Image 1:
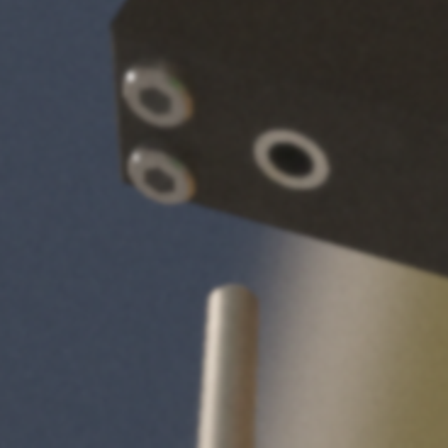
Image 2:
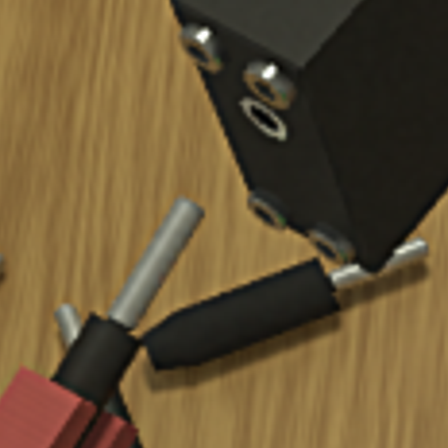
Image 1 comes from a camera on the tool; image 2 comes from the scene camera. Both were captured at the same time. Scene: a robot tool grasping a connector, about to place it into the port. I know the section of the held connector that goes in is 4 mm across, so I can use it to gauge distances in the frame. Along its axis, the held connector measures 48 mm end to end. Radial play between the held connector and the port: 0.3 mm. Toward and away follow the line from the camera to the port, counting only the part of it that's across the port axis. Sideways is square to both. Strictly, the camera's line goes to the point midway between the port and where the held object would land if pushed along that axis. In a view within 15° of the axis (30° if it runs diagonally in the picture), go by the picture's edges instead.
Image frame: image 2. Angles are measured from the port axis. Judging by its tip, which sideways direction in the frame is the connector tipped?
Left

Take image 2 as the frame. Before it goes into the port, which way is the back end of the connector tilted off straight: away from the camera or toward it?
The back end is tilted 15° away from the camera.
